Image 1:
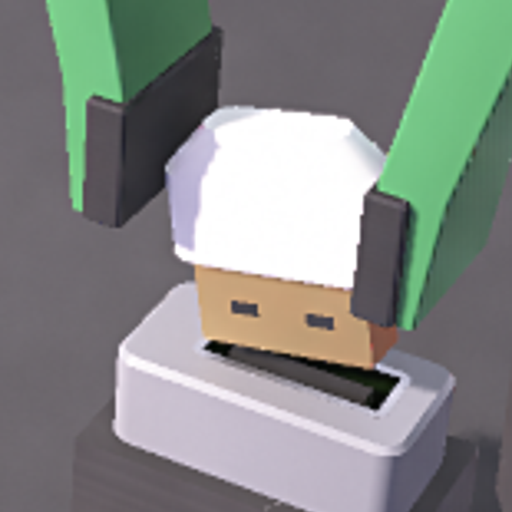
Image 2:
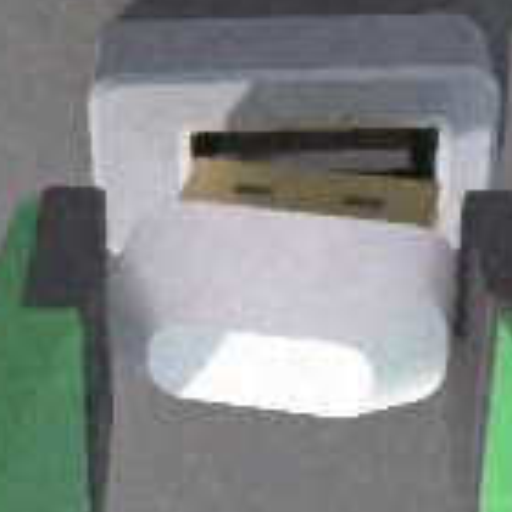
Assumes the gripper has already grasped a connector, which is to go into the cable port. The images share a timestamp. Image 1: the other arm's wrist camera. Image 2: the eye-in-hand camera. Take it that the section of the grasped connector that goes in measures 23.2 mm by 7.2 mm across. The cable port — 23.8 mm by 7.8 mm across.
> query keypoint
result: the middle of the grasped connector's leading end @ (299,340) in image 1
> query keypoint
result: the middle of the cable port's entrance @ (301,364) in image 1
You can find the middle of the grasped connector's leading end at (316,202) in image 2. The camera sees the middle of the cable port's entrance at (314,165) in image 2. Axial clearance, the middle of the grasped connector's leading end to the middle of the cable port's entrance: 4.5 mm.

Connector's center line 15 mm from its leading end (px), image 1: (288,232)
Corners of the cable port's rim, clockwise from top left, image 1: (229,318), (402,378), (377,411), (201,349)
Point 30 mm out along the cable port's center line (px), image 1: (323,159)
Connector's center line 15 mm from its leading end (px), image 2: (289,281)
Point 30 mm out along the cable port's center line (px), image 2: (330,340)
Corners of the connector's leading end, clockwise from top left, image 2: (197,156), (441,181), (436,248), (197,221)
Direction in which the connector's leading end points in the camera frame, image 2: [0.19, -0.48, 0.86]
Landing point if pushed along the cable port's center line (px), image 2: (314,179)
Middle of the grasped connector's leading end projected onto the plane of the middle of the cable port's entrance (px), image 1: (296,370)

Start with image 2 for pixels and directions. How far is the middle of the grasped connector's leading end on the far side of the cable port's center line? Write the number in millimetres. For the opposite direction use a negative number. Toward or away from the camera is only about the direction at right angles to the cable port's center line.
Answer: 2

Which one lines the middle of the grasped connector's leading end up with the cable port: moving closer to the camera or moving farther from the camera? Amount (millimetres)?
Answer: 2 mm closer

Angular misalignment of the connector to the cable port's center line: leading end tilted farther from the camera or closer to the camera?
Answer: Farther

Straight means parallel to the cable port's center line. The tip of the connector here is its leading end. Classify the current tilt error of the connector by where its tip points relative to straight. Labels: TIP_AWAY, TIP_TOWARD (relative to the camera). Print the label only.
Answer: TIP_AWAY

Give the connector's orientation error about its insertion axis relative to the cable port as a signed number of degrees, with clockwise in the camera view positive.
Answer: 2°

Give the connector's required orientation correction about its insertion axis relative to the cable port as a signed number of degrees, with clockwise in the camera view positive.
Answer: -2°

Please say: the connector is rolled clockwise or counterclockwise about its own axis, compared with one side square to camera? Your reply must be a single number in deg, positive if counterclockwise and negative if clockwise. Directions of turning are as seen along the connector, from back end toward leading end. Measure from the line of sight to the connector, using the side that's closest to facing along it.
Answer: 15

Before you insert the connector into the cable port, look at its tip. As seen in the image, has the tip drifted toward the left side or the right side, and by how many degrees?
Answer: The right side, 12 degrees

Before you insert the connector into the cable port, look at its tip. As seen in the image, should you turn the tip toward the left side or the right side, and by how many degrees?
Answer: The left side, 12 degrees

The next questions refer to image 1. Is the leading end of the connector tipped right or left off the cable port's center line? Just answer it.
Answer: Right

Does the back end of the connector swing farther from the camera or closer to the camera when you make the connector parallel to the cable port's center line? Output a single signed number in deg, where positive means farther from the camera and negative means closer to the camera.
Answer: -6

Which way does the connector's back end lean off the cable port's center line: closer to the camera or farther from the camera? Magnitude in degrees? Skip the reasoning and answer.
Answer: 6° farther
